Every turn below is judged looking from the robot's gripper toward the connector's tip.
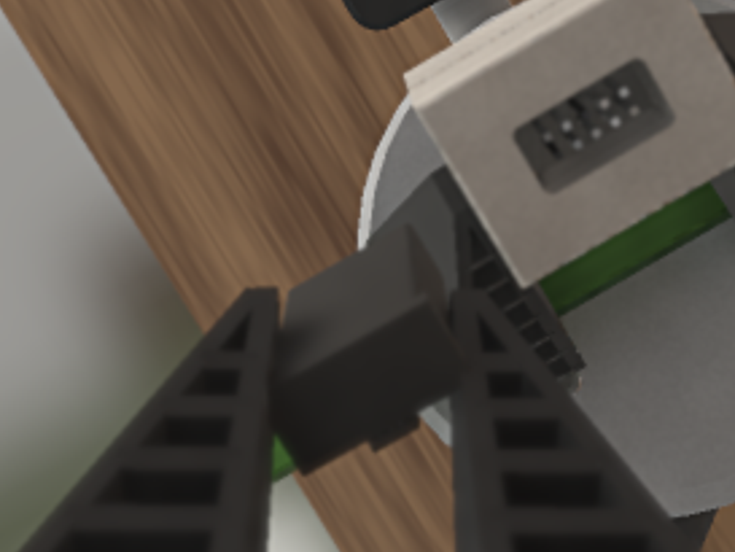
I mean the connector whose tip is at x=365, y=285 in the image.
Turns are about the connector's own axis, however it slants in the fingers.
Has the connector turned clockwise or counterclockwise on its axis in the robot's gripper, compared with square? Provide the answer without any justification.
Counterclockwise

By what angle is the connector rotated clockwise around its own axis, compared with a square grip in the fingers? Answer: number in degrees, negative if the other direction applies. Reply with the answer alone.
-31.3
